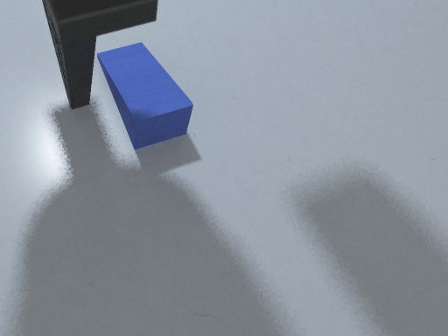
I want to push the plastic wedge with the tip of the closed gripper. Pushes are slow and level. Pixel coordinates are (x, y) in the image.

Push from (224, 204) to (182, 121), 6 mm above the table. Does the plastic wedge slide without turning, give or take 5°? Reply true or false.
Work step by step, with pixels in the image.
In the image, it goes mostly up.
The center of mass is at (144, 94).
The push's line passes right of the center of mass.
Pushing up, right of the center of mass, turns it counterclockwise.
Answer: false
